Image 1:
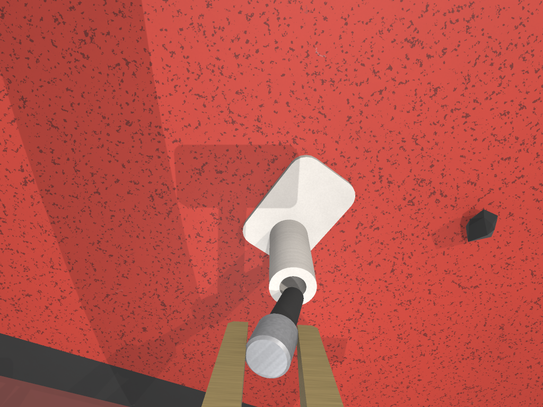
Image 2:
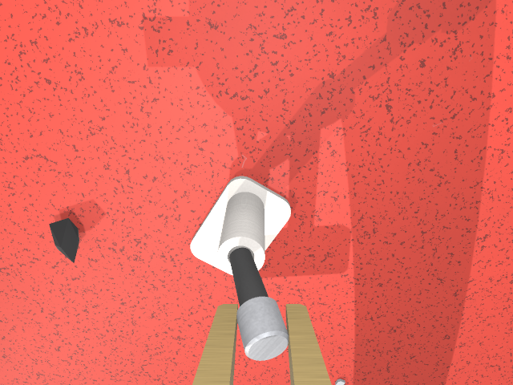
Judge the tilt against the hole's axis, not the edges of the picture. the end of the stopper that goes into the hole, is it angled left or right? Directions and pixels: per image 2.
left
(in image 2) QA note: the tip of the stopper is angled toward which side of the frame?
Left
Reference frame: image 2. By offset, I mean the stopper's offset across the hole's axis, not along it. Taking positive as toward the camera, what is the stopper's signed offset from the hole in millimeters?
+3 mm
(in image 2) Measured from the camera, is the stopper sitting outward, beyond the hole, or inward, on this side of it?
Inward
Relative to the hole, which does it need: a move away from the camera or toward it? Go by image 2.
away
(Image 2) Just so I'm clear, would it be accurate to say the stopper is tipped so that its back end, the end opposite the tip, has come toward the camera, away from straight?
No
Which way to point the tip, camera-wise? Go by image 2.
Away from the camera.
